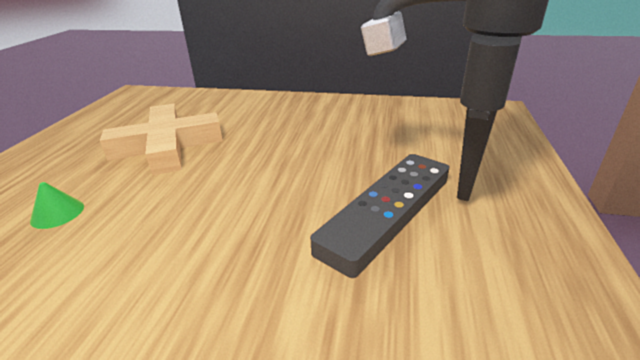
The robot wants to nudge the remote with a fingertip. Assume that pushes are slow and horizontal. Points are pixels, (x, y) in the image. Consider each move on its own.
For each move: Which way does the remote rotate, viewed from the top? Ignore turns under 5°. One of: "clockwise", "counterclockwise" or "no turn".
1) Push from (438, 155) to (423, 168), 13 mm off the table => no turn
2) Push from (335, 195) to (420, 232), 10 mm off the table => counterclockwise
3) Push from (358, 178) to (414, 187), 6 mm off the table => clockwise
